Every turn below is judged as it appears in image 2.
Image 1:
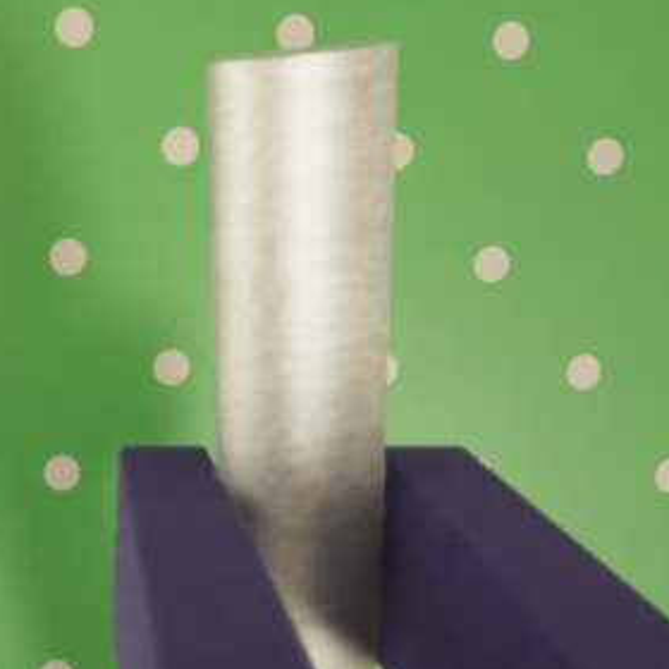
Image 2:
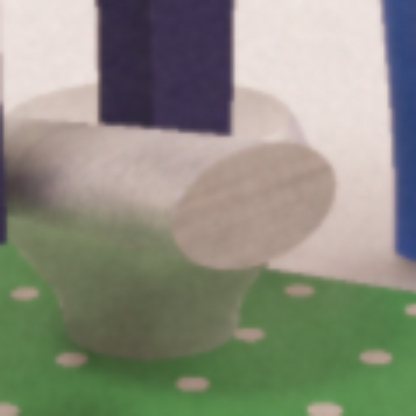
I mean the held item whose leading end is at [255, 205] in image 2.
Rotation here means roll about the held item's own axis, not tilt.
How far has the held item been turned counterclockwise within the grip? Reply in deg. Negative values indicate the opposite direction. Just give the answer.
15.9
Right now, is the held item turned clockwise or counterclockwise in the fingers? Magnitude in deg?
Counterclockwise, 15.9°
